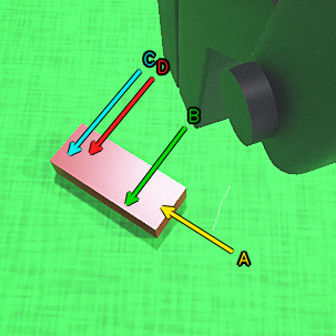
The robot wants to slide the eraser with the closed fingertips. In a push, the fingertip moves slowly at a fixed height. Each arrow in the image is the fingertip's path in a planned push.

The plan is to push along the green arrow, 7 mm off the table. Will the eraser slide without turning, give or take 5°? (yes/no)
no
